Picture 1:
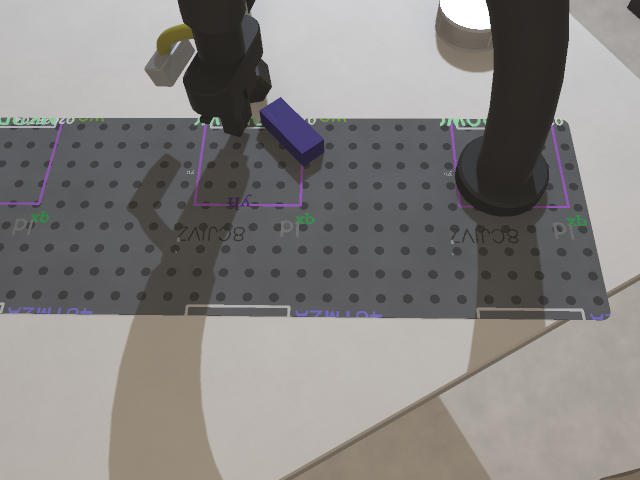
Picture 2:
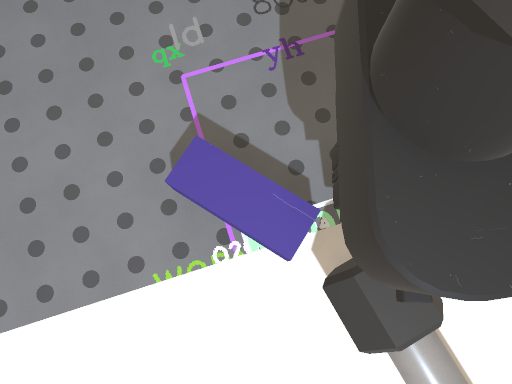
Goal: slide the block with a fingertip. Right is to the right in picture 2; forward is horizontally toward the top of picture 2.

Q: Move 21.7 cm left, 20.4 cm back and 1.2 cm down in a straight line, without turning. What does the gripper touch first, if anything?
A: The block
